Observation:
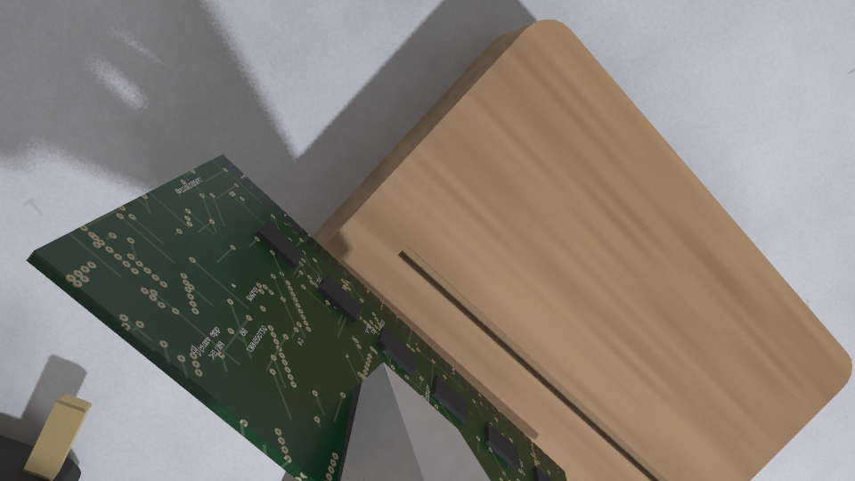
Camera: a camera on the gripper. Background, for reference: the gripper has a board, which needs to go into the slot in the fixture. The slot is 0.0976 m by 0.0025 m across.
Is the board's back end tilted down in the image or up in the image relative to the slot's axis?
down

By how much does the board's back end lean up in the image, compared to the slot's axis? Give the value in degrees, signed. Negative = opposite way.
-7

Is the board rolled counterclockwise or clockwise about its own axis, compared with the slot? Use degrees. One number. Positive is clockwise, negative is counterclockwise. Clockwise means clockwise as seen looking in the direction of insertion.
1

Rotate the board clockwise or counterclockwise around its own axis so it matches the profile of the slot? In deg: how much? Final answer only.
1° counterclockwise

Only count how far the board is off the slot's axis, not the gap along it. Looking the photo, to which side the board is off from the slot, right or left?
Left

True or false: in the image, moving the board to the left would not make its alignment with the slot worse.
False

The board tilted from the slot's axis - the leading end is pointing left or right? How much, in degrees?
13° right

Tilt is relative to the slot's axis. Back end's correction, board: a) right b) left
a

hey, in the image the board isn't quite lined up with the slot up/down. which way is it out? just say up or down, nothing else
up

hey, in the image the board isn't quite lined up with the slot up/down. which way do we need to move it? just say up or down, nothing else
down

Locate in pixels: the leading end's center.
[404, 327]

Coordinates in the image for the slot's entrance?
[557, 389]

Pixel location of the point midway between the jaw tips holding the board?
[381, 429]

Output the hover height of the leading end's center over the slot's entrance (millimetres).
4

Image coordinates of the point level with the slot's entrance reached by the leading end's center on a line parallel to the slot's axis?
[402, 320]
